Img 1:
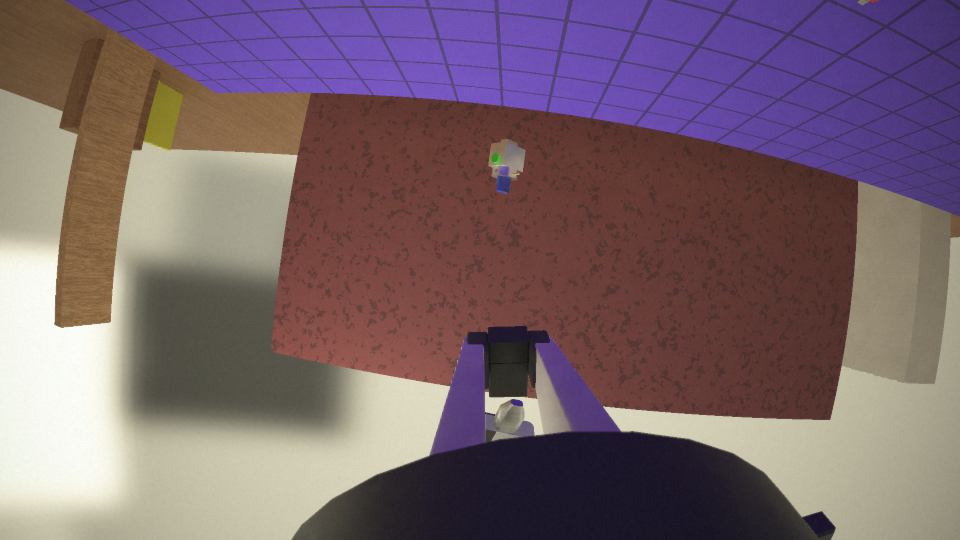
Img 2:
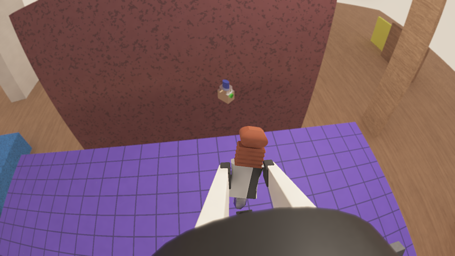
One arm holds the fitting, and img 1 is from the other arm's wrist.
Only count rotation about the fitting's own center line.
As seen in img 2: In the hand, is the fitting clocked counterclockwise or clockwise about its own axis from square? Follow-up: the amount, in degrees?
Counterclockwise, 1.2°
